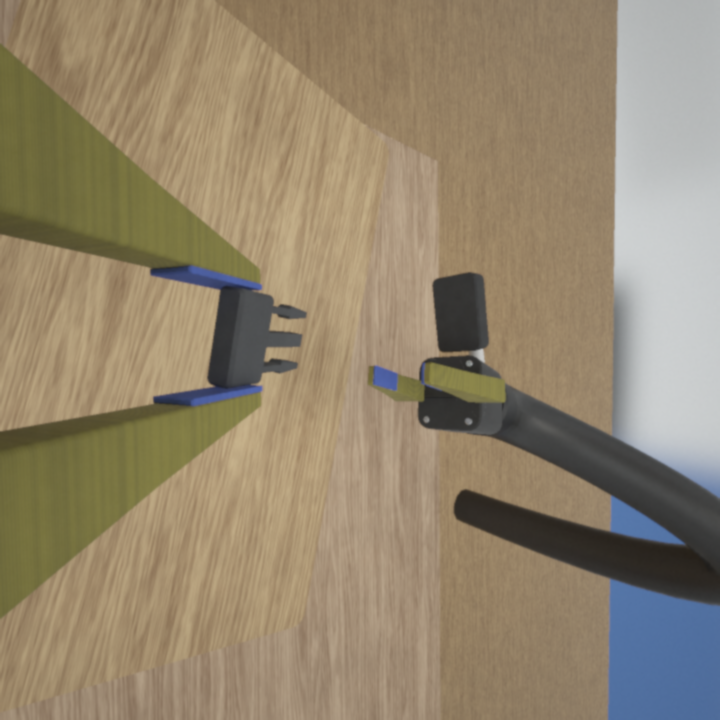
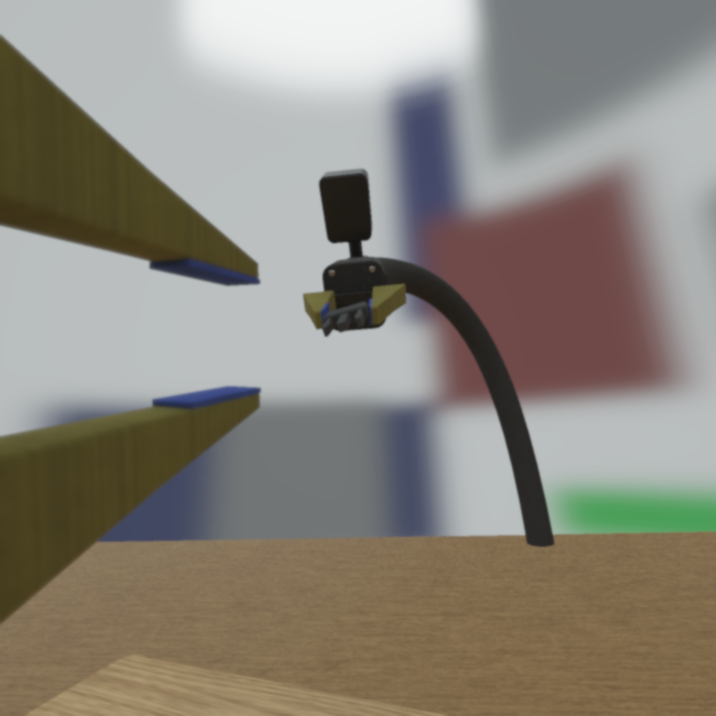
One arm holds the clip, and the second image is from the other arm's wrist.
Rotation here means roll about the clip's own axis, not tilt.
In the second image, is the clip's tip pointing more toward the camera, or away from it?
toward
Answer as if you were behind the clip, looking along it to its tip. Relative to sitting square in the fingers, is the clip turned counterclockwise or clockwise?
clockwise
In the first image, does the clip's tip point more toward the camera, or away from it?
away
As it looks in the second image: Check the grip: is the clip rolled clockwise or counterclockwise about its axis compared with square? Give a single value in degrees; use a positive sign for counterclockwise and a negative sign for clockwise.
11.3
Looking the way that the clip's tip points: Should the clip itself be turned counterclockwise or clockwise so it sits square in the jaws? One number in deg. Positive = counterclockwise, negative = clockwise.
11.3
